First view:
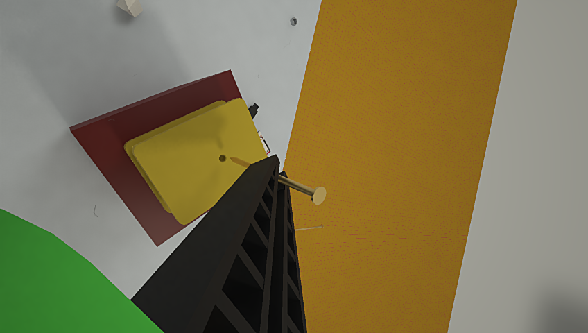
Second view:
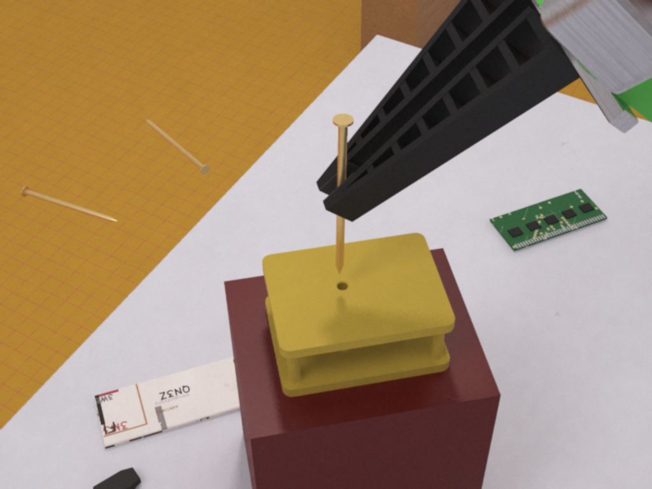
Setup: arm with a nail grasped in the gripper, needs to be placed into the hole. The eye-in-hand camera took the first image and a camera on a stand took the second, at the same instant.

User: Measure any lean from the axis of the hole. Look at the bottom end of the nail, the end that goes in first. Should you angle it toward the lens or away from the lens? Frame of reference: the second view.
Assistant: away

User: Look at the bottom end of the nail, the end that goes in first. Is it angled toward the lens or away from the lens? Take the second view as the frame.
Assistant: toward

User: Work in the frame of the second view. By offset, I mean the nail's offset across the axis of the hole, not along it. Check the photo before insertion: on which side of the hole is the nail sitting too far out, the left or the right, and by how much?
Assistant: The left, 1.3 mm

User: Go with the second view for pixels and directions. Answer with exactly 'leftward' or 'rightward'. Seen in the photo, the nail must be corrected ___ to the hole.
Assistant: rightward

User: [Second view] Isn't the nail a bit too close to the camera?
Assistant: Yes

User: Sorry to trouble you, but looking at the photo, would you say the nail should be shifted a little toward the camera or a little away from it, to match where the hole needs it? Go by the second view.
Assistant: away

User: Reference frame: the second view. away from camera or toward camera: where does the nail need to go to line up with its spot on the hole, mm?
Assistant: away from camera, 0.9 mm
